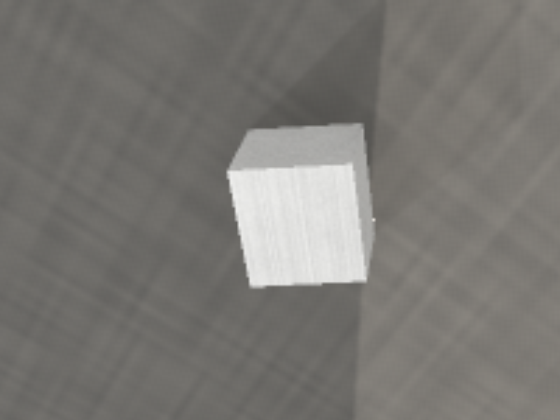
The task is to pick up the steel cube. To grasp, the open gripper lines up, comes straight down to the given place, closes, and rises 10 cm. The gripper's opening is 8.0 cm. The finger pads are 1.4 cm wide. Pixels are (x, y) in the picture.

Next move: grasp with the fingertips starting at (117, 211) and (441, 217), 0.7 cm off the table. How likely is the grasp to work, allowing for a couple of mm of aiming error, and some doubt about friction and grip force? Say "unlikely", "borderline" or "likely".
likely
